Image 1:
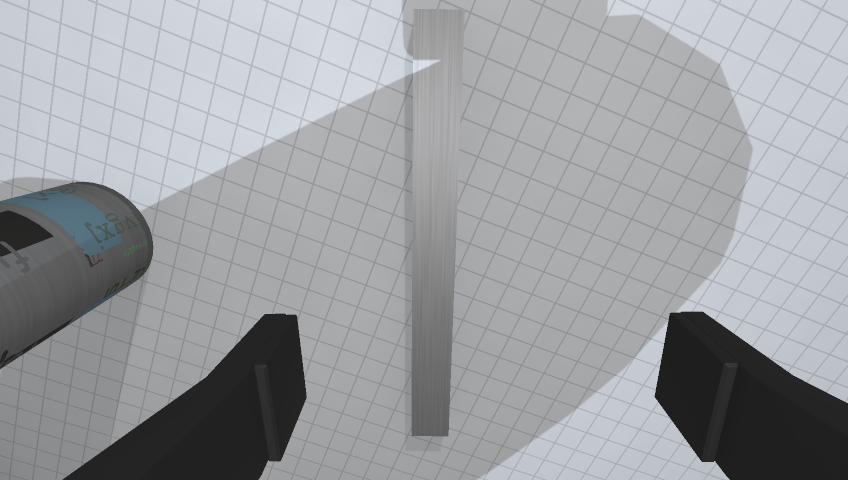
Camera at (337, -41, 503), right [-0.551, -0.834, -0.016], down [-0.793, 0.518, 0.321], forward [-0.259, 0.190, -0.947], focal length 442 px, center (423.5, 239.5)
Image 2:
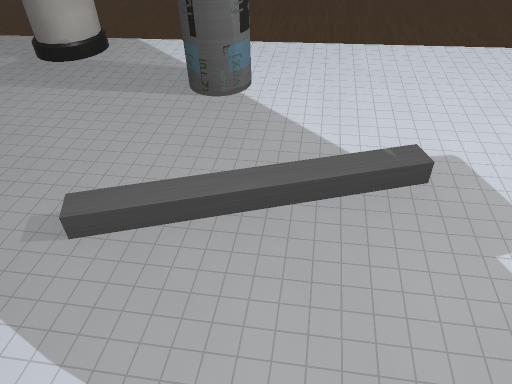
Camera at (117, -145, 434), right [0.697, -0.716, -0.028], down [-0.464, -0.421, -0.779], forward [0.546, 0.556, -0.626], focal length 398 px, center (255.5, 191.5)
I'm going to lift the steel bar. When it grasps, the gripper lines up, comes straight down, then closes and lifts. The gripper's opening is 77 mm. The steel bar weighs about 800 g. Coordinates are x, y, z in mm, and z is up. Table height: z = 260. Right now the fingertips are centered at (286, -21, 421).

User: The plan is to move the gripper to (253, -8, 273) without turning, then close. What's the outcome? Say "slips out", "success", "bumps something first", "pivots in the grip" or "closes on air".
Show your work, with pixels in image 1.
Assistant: Open fingertips: (393, 257) and (532, 256)
Their height above the table: 13 mm
Way in: clear.
The fingers overlap it by 5 mm from their tips.
Width at the pads: 23 mm
Once gripped, the pads press on it head-on.
Weight: about 800 g
Center of mass: (433, 251), 2 mm horizontally from the middle of where it's gripped
The pads can hold that.
Answer: success

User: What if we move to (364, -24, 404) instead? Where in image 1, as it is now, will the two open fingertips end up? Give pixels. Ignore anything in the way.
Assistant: (102, 27) and (476, 20)

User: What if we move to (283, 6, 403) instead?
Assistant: (247, 373) and (536, 372)

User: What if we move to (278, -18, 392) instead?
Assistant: (340, 322) and (614, 320)

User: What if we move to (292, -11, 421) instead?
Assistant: (249, 354) and (606, 352)
